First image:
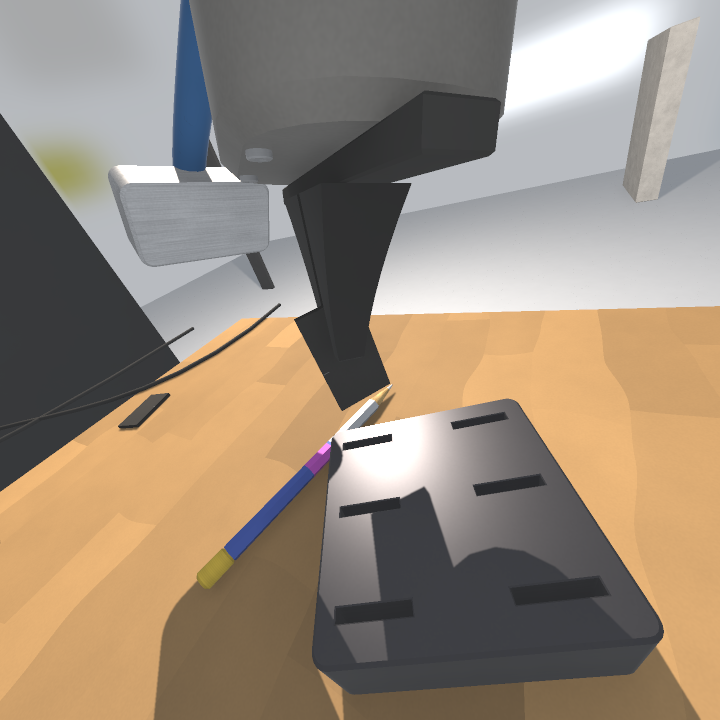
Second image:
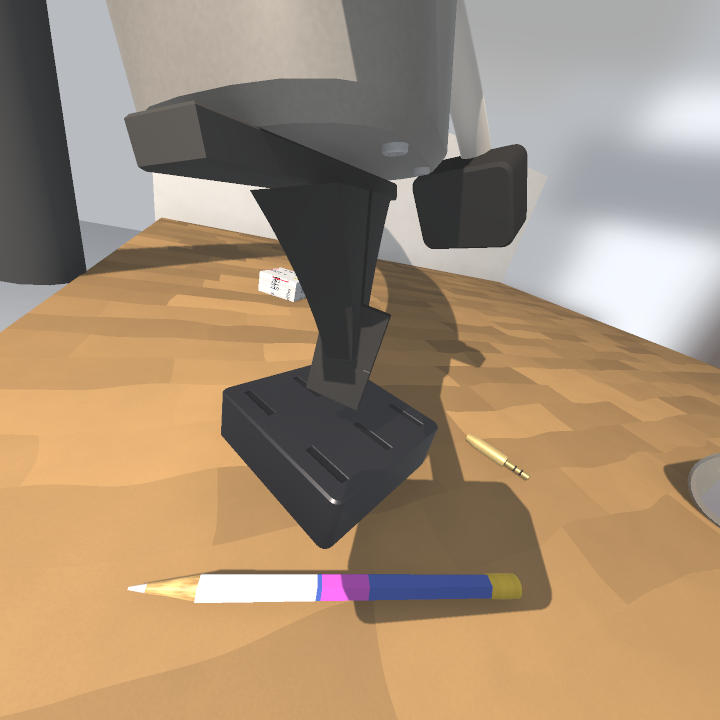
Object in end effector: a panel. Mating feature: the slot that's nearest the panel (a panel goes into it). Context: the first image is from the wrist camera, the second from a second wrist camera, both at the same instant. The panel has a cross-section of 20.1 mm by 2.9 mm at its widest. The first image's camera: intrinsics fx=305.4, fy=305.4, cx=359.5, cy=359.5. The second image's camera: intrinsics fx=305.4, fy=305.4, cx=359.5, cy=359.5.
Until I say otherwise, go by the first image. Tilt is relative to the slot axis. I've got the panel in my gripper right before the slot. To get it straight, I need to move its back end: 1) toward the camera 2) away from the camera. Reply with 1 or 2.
1

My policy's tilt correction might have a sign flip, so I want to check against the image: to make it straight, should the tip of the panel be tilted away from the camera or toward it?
The tip should be tilted away from the camera.

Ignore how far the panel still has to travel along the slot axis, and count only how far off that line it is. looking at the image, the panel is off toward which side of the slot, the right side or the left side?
the right side

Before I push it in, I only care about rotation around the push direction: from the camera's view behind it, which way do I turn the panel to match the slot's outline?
Clockwise

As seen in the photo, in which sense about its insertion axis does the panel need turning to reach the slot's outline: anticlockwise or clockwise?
clockwise

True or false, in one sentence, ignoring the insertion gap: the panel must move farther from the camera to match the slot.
True, it must move farther from the camera.

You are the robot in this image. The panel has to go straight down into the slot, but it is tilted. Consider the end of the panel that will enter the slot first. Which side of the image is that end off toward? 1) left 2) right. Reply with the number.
2

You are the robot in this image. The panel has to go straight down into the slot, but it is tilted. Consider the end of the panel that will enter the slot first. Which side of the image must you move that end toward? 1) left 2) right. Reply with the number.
1

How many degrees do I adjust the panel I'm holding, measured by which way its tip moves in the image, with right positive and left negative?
-4.2°
